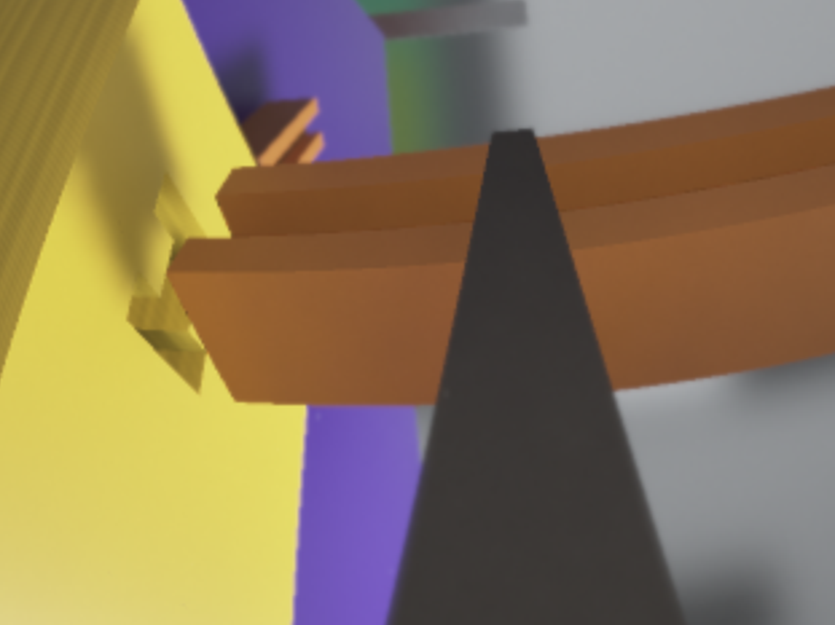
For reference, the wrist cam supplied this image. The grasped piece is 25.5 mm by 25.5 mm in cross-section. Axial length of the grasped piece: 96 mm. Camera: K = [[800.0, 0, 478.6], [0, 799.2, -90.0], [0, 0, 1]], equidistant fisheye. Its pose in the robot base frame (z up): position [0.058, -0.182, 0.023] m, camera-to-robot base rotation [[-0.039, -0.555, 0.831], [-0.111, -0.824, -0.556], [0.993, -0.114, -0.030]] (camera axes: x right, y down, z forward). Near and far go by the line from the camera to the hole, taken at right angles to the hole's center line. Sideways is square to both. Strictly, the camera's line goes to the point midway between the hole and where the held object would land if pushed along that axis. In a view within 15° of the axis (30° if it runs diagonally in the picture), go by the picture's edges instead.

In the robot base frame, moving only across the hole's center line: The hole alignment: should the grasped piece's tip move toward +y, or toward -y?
-y
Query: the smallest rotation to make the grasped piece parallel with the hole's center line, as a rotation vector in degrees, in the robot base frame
[6, 3, 0]
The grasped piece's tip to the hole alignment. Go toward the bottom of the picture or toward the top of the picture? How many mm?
0.6 mm down
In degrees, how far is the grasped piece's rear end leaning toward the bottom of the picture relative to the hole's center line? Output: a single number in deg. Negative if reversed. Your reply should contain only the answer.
0
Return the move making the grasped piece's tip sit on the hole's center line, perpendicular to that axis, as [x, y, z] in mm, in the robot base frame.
[0.0, -1.2, 0.0]
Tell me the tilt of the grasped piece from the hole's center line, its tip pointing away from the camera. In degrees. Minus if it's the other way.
7
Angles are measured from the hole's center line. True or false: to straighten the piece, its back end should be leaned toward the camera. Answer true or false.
false
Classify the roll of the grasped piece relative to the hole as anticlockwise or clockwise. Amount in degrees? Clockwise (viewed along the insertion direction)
19 degrees clockwise
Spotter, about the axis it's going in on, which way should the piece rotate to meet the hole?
Counterclockwise
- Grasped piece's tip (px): (227, 283)
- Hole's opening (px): (180, 286)
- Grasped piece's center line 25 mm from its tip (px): (387, 279)
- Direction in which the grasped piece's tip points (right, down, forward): [-0.98, 0.17, 0.14]
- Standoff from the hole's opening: 8.1 mm
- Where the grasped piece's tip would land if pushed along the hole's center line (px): (177, 282)
